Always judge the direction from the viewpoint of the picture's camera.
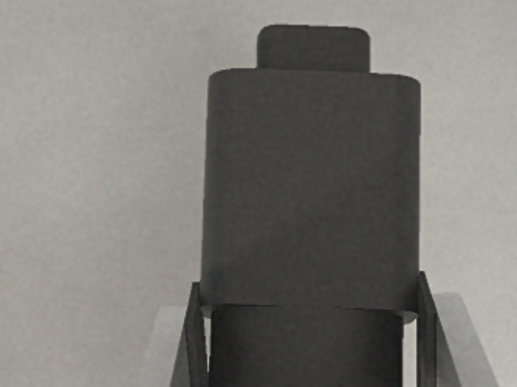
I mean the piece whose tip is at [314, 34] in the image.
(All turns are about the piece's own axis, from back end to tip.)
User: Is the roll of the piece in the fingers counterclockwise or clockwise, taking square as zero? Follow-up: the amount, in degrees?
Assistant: 5° clockwise
